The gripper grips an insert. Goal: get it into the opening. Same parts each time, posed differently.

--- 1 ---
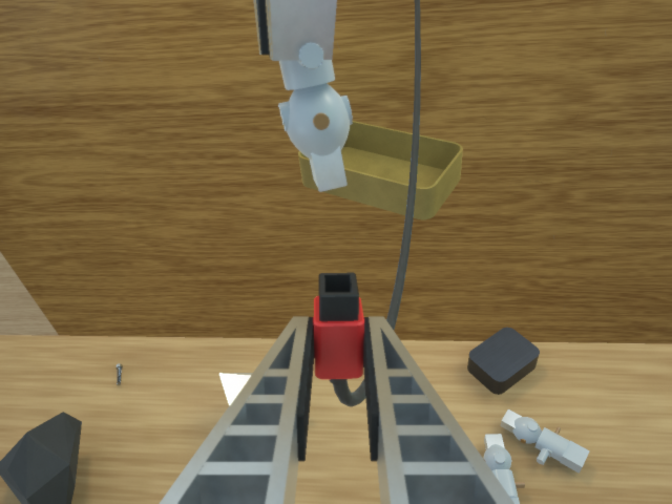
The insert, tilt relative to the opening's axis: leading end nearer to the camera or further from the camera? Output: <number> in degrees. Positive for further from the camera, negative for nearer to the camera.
+1
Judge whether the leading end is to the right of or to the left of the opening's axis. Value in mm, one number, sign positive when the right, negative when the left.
-2.0
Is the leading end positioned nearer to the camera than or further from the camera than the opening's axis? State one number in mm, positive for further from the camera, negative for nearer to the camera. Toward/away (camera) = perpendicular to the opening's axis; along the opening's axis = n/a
-0.5

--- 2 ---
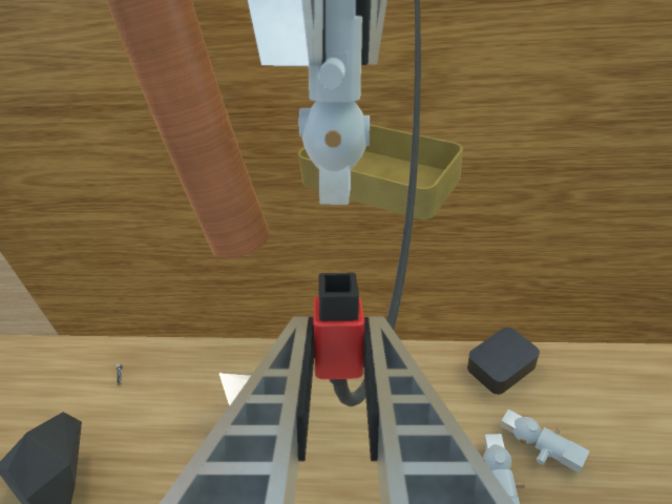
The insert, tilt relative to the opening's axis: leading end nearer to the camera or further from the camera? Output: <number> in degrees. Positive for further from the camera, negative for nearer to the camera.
+4
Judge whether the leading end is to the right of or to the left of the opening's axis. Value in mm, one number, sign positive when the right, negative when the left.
-0.7
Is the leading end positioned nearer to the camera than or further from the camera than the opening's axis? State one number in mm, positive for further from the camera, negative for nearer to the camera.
-3.0
